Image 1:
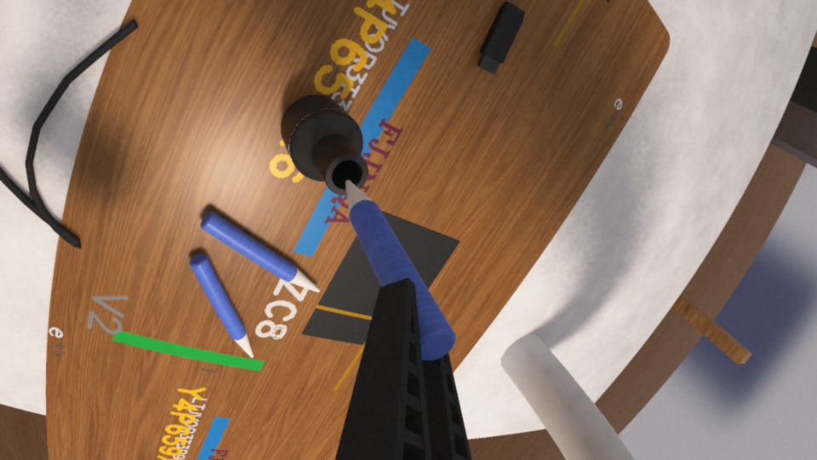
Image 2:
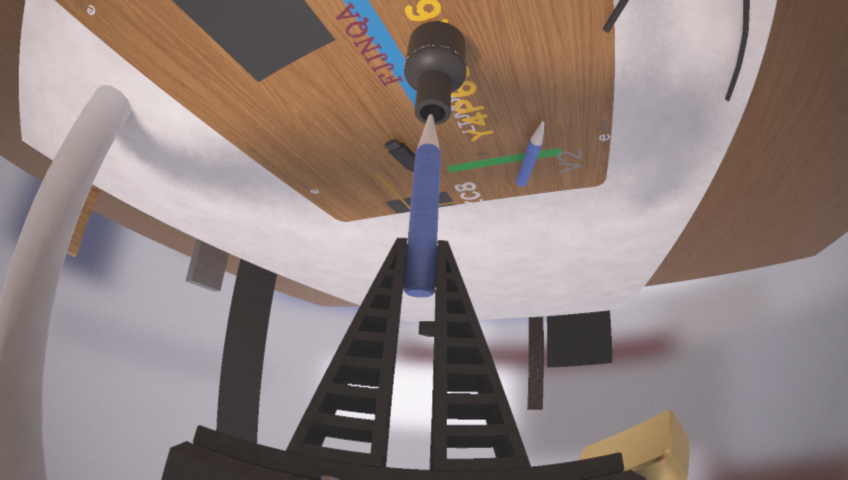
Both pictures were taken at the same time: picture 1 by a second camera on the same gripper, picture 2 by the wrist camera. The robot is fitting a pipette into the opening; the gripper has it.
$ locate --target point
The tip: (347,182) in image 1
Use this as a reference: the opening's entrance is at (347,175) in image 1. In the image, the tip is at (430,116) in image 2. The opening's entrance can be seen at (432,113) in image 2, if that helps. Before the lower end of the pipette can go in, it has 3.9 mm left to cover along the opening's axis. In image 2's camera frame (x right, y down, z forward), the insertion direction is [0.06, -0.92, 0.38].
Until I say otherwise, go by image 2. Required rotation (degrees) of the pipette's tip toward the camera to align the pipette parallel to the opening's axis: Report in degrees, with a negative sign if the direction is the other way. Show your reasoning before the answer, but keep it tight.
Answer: Tip at (430,116)
50 mm back along its center line: (425,191)
If it were straight, that would be at (425,195)
The difference has a component of 3.4 px toward the camera
At about 1.14 px/mm, that's 3.4 / 1.14 = 3.0 mm
Its rear end leans asin(3.0 / 50) = 3° that way, so its tip points away from the camera
So: 3
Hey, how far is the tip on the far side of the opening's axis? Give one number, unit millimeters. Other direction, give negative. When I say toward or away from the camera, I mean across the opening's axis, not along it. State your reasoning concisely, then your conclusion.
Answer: Image 2: tip at (430,116), opening at (432,113)
Image 1: tip at (347,182), opening at (347,175)
Let g be the gap along the axis, d the offset away from image 2's camera, and s the offset to the right in image 2
s ≈ -0.9 mm
In image 2 it looks 1.6 mm out along the axis: 0.71 g + 0.71 d = 1.6
In image 1 it looks -1.6 mm across the axis (right is positive): 1.0 d - 0.07 s = -1.6
Solving: g = 3.9 mm, d = -1.7 mm
So: -1.7
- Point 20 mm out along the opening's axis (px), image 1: (361,194)
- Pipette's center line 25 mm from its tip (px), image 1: (363,211)
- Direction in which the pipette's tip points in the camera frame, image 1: [-0.36, -0.52, 0.77]
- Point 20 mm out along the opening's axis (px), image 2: (430,140)
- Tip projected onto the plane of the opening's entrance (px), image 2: (431,111)
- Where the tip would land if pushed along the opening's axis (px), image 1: (345,178)
